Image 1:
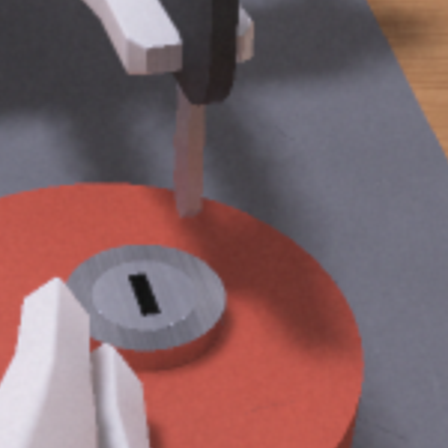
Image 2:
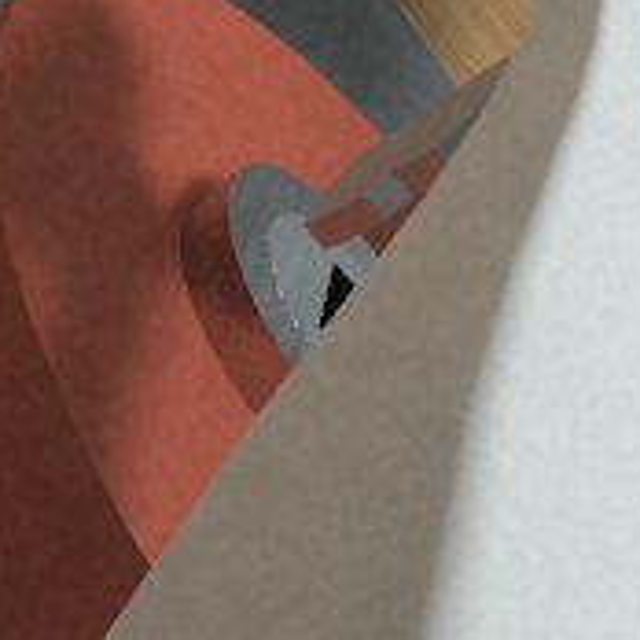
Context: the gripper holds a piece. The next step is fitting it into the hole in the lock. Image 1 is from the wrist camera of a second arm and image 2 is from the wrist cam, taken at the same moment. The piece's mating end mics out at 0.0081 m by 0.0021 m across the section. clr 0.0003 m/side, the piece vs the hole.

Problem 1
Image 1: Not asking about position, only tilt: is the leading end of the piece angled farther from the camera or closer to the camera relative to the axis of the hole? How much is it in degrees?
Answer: closer, 2.0°

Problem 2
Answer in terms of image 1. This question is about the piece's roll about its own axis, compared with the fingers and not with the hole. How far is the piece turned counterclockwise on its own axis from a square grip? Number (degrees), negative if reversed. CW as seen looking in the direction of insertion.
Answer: -0.1

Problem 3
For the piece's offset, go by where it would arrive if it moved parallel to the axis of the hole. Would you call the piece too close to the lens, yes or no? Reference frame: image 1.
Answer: No

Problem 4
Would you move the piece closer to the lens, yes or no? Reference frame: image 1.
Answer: Yes

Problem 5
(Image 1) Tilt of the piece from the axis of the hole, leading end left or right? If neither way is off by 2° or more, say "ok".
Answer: ok
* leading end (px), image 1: [185, 211]
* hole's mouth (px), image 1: [144, 294]
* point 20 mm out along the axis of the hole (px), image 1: [145, 172]
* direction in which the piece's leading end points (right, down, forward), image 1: [0.04, 0.80, 0.59]
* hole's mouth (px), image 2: [338, 307]
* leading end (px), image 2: [317, 227]
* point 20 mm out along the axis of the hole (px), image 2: [589, 136]
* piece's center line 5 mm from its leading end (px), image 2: [383, 183]
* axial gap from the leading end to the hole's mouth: 6 mm
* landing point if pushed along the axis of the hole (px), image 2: [237, 282]
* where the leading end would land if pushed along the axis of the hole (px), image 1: [184, 246]
